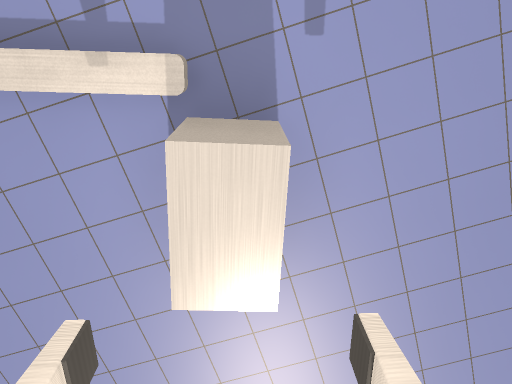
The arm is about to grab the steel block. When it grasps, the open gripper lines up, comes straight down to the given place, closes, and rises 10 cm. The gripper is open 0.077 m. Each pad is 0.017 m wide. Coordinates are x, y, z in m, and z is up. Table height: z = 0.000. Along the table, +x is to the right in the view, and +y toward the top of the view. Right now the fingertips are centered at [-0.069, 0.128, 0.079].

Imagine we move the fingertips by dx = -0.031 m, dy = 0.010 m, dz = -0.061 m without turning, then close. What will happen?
A finger hits the steel block on the way in.
